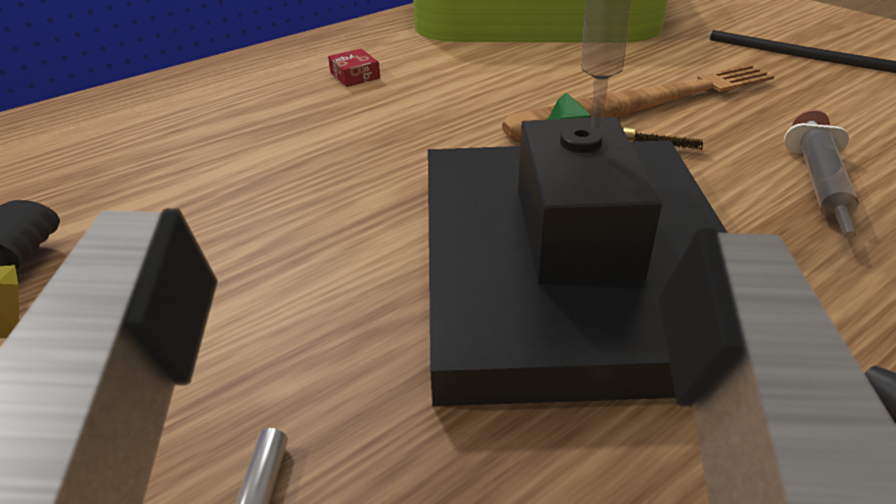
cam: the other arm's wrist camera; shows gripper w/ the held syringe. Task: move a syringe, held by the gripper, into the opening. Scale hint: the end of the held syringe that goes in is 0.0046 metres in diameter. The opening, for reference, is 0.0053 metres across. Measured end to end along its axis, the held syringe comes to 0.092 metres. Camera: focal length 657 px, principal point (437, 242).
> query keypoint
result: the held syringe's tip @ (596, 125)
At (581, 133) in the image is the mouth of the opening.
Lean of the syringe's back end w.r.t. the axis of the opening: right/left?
left

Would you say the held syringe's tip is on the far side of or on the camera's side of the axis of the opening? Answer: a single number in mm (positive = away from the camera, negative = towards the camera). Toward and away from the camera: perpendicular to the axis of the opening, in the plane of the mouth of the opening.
-3.4

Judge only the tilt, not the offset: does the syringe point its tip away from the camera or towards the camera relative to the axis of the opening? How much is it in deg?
towards, 1°

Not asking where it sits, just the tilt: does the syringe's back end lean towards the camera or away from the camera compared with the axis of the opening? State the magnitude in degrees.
away, 1°

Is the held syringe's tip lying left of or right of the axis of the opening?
right

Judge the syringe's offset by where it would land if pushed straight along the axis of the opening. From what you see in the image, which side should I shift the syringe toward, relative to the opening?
The left
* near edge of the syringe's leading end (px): (596, 128)
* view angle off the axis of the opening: 62°
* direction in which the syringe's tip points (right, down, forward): [0.06, 0.81, 0.58]
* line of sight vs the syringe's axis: 65°
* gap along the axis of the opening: 5.1 mm
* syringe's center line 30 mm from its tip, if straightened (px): (608, 37)
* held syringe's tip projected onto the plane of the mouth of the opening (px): (595, 139)
